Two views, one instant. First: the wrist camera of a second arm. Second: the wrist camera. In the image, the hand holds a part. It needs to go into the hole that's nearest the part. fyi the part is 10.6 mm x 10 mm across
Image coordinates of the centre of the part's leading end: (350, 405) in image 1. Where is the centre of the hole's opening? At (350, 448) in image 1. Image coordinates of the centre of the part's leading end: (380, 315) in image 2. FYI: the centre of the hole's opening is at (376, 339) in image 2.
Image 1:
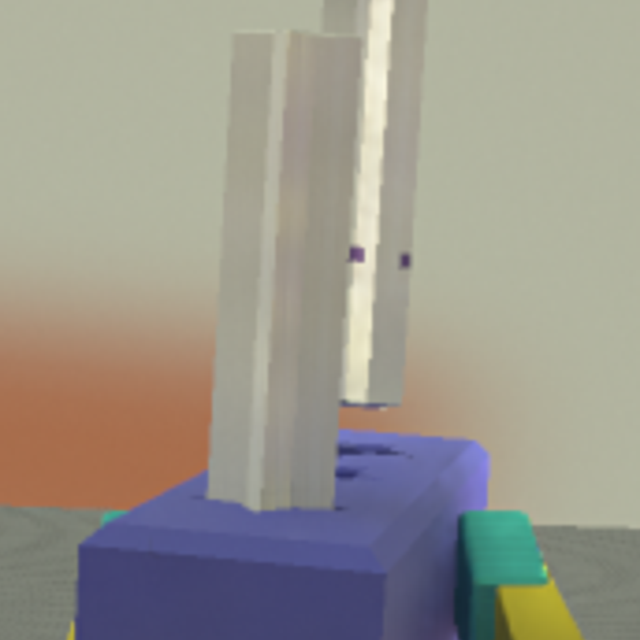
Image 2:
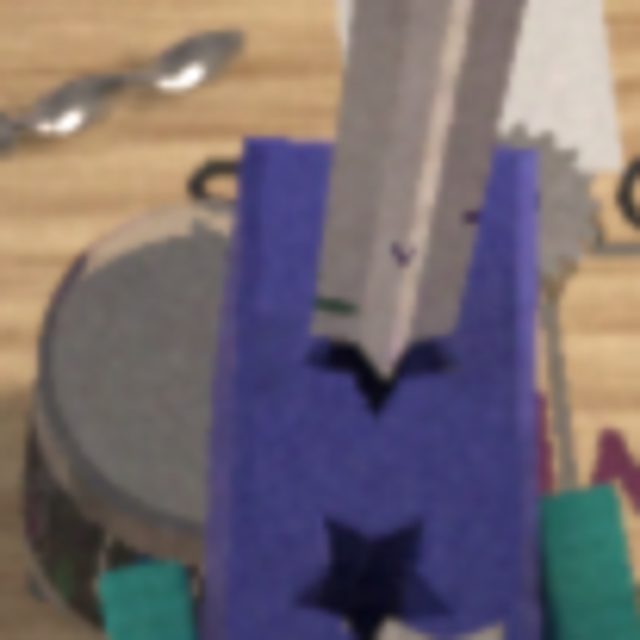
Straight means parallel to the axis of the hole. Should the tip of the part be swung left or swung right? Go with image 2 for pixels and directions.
It should be swung left.
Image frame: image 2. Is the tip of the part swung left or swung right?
It's swung right.
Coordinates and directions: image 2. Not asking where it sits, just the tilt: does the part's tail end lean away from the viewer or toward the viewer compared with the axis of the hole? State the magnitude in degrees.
8 degrees away
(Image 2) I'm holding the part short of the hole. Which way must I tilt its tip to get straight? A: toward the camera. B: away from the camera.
B
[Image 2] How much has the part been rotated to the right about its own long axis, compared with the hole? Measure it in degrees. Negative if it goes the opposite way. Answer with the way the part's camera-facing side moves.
3
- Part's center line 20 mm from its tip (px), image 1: (363, 209)
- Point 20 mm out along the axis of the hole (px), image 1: (362, 250)
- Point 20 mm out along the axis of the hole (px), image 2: (410, 219)
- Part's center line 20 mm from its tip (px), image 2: (409, 148)
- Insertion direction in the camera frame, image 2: [0.01, 0.29, 0.96]
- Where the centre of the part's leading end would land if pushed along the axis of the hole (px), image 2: (374, 339)
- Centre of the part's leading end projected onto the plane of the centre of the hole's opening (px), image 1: (348, 448)
